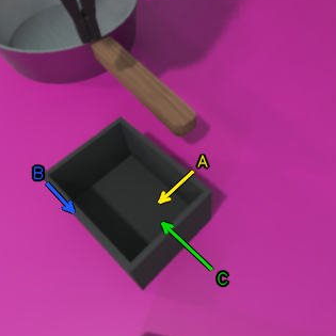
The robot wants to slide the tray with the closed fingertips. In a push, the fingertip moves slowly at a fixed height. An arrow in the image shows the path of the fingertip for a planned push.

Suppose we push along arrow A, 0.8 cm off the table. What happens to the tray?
It slides, and turns clockwise by about 15° (seen from above).
